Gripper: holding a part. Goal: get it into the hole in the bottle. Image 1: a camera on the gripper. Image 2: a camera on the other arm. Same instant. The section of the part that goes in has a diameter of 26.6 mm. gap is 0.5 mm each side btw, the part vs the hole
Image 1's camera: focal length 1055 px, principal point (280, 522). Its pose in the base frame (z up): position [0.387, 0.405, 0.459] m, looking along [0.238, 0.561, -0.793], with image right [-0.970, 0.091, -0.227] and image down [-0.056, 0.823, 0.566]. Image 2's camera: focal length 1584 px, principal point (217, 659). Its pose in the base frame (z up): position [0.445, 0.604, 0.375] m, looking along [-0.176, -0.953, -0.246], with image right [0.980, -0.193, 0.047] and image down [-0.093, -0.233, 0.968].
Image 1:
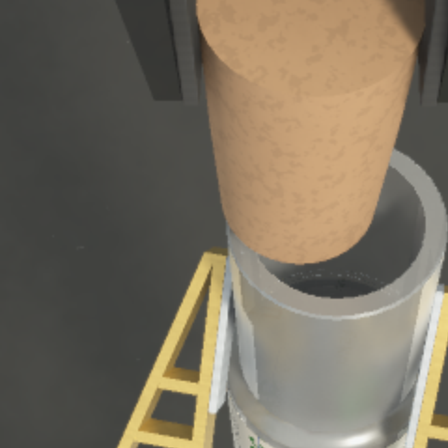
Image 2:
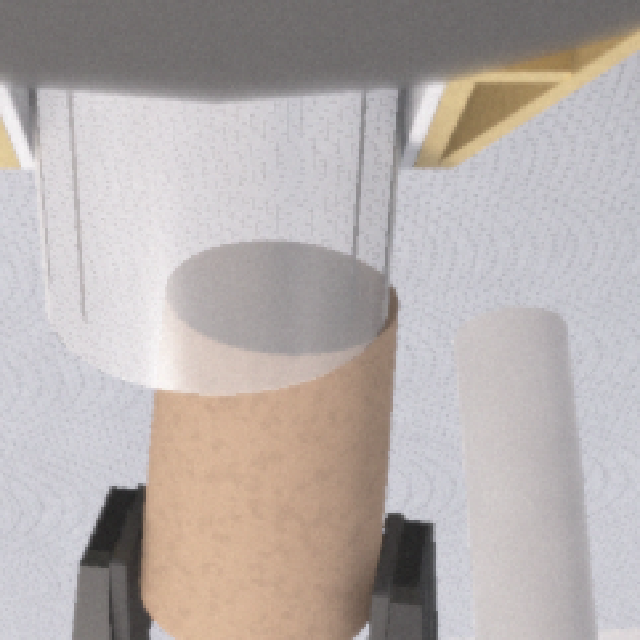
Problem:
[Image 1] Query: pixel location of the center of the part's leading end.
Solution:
(298, 196)

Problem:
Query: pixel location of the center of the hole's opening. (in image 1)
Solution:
(337, 222)

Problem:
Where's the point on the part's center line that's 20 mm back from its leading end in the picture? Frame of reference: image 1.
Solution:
(304, 107)

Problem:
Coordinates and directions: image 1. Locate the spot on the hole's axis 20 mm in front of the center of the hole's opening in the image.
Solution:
(342, 132)

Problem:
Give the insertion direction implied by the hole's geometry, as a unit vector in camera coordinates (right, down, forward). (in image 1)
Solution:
[0.02, 0.35, 0.94]

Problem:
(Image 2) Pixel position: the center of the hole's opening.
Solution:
(217, 302)

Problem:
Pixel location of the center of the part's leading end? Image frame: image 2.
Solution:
(282, 294)

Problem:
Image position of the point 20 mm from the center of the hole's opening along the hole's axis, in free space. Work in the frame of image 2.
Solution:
(217, 464)

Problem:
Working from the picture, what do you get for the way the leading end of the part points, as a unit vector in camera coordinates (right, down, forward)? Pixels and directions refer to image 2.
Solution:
[0.05, -0.75, -0.66]

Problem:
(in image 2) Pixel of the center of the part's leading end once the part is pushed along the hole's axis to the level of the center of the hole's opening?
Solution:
(282, 287)

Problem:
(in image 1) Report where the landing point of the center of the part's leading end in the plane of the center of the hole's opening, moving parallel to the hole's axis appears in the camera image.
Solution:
(298, 200)

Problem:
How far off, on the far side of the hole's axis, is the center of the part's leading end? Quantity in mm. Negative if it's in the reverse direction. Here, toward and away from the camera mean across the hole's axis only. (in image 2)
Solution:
3.1

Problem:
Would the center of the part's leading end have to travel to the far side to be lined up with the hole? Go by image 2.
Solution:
no

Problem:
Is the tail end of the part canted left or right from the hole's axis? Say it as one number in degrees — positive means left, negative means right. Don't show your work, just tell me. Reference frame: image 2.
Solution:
3

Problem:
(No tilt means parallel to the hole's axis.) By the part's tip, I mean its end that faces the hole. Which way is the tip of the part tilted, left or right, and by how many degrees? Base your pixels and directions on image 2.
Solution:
Right, 3 degrees
